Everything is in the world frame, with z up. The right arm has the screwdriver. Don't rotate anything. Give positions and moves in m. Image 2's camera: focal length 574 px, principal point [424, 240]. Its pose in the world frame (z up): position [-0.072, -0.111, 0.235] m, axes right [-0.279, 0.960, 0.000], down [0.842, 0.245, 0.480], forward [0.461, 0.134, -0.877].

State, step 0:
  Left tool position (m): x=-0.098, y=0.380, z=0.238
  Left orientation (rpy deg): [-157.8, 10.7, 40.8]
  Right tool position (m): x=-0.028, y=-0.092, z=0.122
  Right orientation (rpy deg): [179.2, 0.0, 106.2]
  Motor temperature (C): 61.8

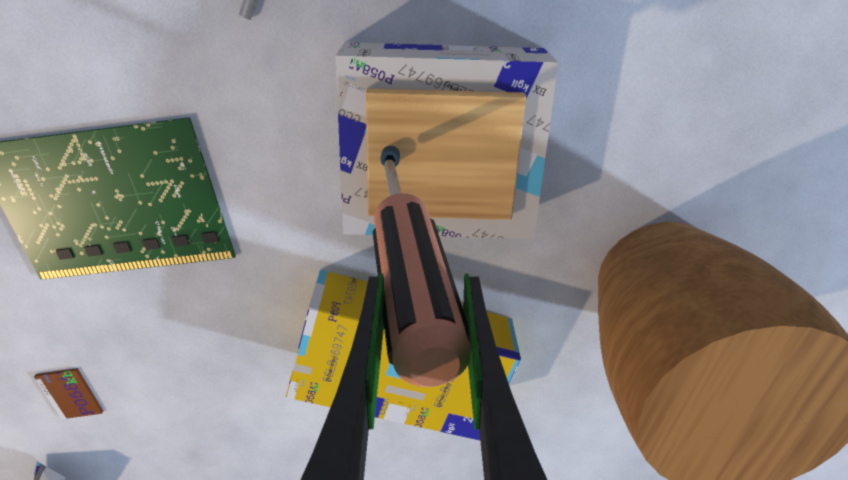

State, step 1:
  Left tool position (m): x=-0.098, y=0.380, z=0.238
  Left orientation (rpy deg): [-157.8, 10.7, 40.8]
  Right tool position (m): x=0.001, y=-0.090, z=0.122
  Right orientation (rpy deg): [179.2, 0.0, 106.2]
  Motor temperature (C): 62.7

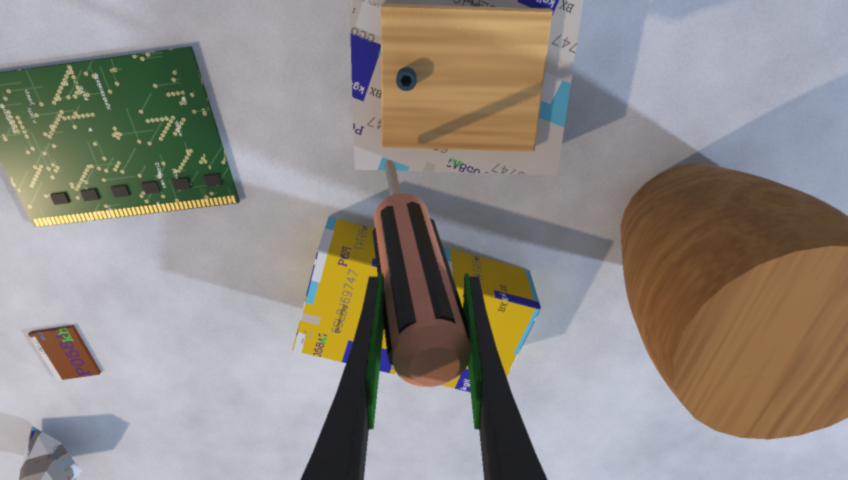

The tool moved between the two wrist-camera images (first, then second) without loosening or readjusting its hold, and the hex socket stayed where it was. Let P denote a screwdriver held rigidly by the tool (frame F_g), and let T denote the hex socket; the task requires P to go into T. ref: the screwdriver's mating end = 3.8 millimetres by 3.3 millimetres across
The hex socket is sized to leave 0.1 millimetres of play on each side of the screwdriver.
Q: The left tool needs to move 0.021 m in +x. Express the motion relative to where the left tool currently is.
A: x=0.021, y=0.000, z=0.000
